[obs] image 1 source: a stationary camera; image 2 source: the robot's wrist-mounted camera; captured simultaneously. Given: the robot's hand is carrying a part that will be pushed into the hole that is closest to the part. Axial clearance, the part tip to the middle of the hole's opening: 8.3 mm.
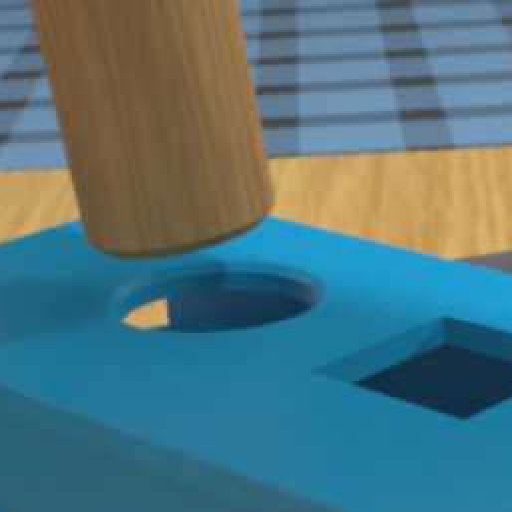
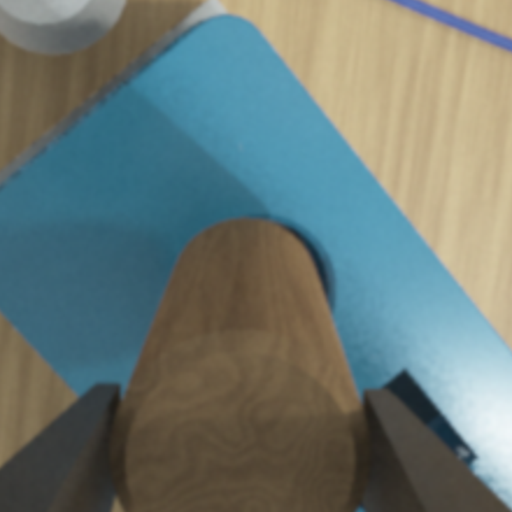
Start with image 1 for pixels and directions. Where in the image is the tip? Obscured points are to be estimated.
[182, 230]

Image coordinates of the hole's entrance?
[215, 295]

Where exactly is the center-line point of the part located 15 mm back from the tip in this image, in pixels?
[159, 119]

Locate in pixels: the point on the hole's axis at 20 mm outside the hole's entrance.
[204, 146]

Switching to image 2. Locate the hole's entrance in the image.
[258, 292]

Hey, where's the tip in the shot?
[244, 289]

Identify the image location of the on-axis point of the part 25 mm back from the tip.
[243, 322]

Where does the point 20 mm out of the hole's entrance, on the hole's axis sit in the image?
[274, 320]

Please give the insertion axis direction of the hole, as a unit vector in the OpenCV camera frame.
[-0.14, -0.17, 0.98]

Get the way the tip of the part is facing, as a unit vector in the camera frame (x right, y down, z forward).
[-0.01, -0.14, 0.99]

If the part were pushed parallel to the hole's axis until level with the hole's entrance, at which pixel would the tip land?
[239, 278]

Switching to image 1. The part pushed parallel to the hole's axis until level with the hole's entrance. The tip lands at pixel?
[187, 291]

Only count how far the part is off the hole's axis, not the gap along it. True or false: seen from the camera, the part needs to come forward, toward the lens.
True

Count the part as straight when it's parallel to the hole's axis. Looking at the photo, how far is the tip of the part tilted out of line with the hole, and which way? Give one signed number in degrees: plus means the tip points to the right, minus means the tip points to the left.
7°

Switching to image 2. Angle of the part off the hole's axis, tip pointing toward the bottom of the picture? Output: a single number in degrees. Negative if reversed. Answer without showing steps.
2

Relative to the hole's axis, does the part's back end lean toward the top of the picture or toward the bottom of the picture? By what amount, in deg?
2° up
